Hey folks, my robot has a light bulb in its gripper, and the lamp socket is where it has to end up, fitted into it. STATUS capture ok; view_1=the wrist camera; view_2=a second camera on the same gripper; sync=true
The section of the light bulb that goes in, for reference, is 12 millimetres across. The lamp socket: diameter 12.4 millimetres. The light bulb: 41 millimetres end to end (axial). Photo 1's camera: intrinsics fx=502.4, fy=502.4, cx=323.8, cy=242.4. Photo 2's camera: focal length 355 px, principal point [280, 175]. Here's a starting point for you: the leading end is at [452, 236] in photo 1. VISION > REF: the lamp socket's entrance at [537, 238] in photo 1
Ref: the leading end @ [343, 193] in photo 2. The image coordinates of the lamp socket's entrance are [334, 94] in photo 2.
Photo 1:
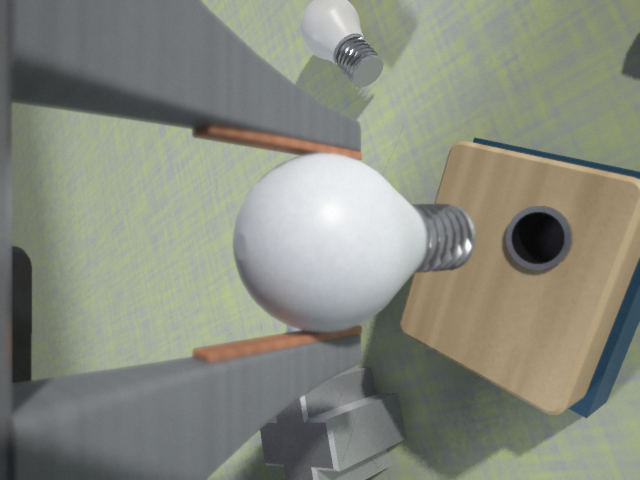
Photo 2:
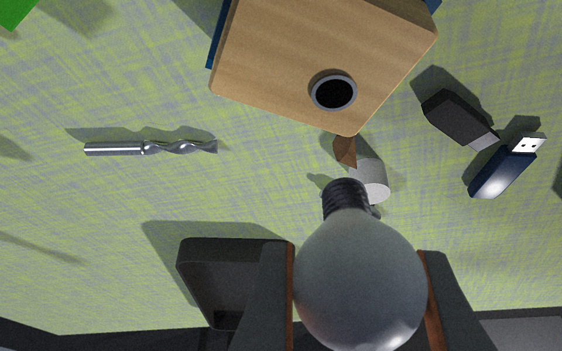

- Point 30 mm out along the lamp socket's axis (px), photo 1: [477, 236]
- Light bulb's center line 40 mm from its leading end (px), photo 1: [245, 246]
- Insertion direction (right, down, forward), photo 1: [0.69, 0.00, 0.72]
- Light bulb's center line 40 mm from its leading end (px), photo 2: [365, 345]
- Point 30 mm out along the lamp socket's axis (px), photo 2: [341, 164]
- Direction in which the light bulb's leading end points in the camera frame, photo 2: [0.05, -0.62, 0.78]
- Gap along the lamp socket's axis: 39.7 mm
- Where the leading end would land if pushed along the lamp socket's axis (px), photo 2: [333, 94]
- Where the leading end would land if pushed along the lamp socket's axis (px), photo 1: [536, 238]

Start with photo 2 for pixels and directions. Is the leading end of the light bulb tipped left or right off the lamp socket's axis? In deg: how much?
Left, 2°

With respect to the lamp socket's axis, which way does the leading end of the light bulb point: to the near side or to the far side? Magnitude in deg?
Far side, 14°
